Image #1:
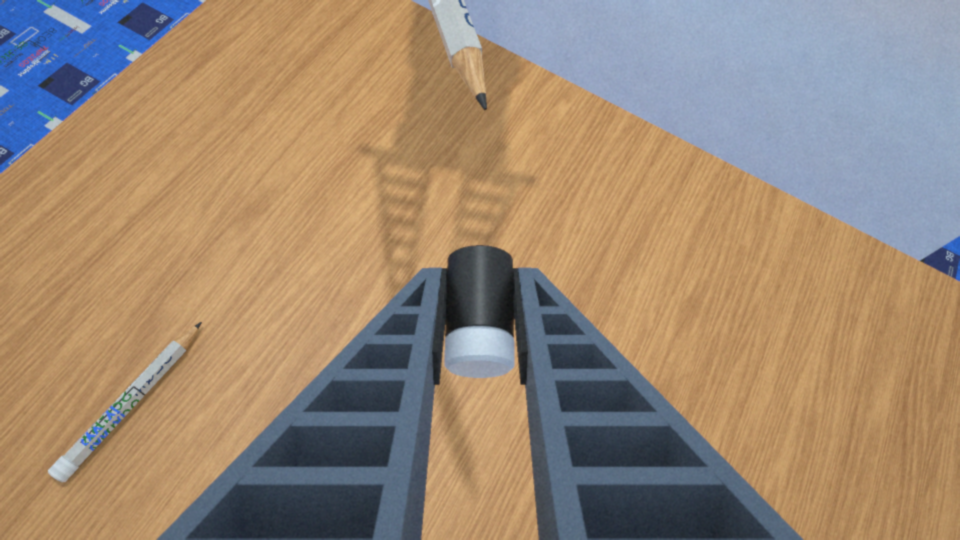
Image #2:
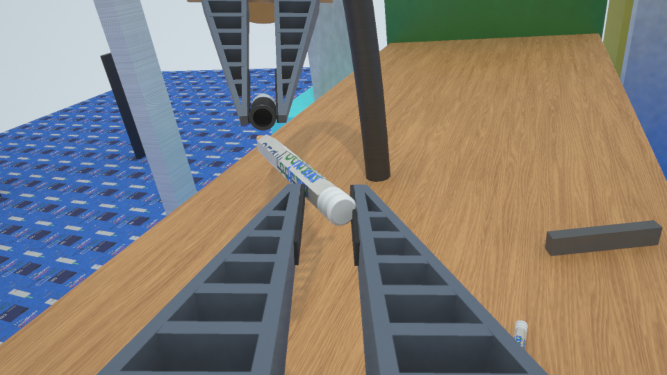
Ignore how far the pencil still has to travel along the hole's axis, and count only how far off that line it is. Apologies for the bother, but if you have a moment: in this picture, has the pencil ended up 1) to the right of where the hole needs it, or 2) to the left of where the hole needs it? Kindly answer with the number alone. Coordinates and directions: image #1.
1
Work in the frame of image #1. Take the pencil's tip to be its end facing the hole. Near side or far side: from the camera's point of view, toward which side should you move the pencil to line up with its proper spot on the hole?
Far side
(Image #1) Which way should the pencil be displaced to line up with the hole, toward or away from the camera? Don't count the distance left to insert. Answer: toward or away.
away
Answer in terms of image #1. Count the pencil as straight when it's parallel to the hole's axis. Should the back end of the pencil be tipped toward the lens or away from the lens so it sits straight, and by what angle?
Away from the lens, 4°
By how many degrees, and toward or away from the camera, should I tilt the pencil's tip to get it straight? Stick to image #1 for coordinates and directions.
4 degrees, toward the camera.
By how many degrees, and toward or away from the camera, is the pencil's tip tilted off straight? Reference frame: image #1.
4 degrees, away from the camera.
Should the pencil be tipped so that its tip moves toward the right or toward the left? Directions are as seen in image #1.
Its tip should move toward the left.
